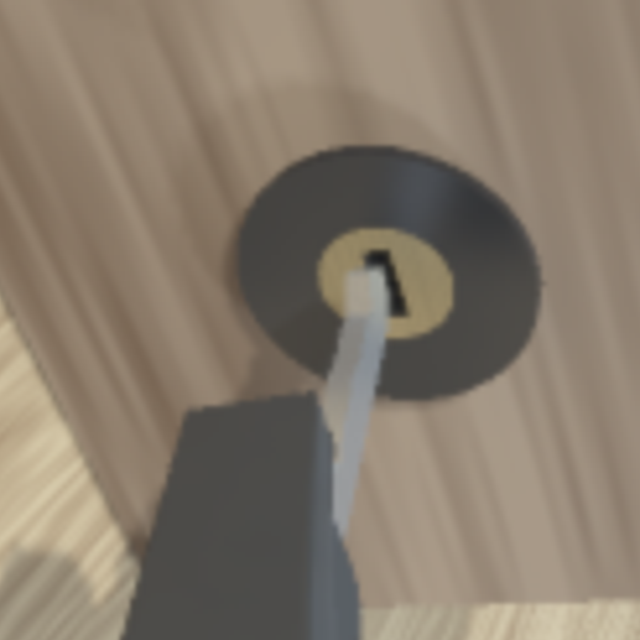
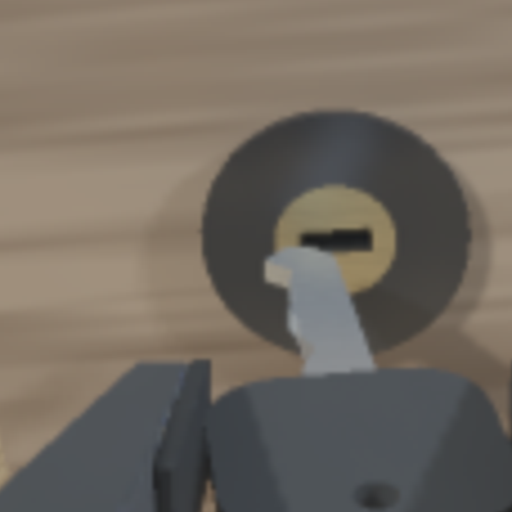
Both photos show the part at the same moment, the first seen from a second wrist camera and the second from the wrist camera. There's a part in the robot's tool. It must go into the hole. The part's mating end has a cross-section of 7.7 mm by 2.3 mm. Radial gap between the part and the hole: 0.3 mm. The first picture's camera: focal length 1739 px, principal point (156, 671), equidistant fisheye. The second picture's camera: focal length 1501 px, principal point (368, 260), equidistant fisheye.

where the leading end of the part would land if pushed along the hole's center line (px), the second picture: (297, 239)
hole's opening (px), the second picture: (335, 241)
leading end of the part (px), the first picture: (371, 276)
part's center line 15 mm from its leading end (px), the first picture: (346, 396)
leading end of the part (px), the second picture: (295, 256)
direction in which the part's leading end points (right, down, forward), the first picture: [0.22, -0.86, 0.46]
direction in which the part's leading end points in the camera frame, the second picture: [-0.17, -0.42, 0.89]
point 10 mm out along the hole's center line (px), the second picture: (333, 281)
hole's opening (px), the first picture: (386, 284)
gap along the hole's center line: 4.5 mm
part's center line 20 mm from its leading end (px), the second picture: (322, 340)
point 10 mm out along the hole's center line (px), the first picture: (365, 346)

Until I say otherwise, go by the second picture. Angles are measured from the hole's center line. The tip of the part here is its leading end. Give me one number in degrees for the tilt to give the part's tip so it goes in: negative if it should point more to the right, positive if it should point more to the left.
-10°

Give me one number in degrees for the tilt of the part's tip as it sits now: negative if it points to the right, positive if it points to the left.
+10°
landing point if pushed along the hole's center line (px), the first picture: (380, 248)
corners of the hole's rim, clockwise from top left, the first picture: (360, 251), (388, 248), (411, 315), (383, 318)

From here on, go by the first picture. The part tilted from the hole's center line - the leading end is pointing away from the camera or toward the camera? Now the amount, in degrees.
9° toward
